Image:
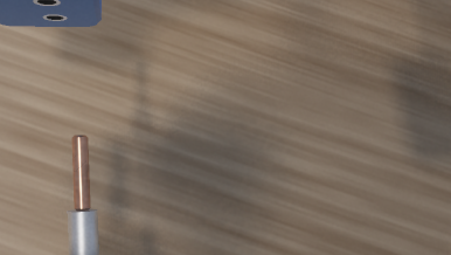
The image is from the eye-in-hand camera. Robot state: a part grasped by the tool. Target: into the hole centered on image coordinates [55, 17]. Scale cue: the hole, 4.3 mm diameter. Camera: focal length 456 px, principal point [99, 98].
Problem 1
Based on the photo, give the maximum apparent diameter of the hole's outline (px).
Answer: 18
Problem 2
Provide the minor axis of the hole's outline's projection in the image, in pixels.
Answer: 4
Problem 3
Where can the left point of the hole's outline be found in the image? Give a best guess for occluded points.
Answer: [46, 17]
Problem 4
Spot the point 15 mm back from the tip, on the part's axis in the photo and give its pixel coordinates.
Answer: [82, 197]
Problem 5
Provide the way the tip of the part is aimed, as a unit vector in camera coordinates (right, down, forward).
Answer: [-0.04, -0.99, 0.15]
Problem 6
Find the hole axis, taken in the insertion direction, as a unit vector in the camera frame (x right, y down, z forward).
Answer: [0.02, -1.00, 0.08]
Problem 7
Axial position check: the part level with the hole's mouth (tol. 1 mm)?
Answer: No
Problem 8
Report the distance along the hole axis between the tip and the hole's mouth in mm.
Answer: 28.6 mm
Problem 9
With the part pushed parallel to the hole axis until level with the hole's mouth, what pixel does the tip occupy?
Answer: [82, 20]
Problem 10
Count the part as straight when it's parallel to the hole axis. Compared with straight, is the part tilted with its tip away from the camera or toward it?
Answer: It's tilted with its tip away from the camera.
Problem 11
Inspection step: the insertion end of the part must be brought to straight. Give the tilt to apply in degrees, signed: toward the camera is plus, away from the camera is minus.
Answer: 4°
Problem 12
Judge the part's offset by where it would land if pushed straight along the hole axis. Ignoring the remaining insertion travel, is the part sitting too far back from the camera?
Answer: Yes.
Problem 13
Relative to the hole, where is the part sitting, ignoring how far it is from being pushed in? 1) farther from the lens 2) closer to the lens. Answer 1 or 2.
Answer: 1
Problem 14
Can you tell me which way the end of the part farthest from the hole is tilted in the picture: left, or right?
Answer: Right
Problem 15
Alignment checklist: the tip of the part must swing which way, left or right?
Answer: right
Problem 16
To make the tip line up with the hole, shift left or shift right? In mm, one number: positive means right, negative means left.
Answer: -6.7
